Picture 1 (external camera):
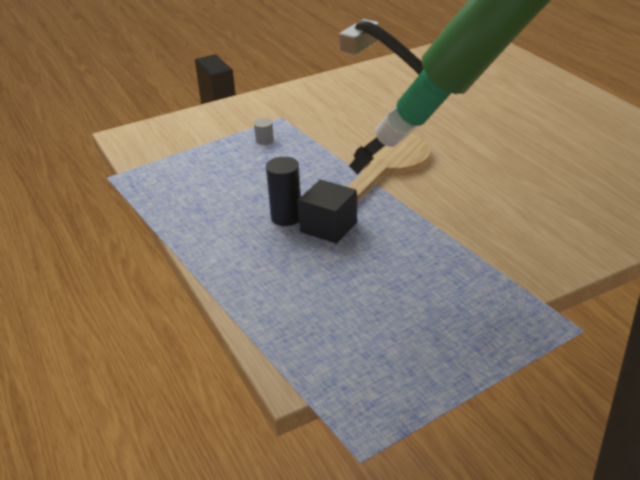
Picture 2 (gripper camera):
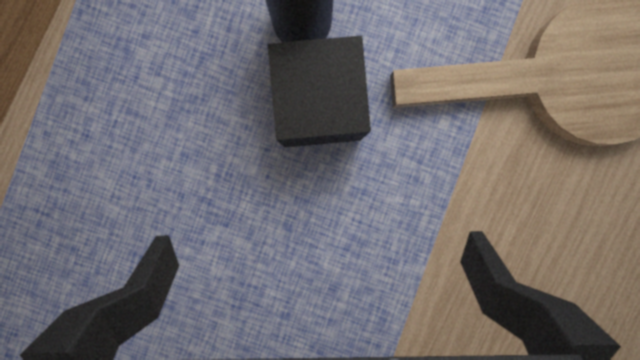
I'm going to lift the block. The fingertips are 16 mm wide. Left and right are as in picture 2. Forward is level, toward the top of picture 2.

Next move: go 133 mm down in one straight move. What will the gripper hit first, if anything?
Nothing
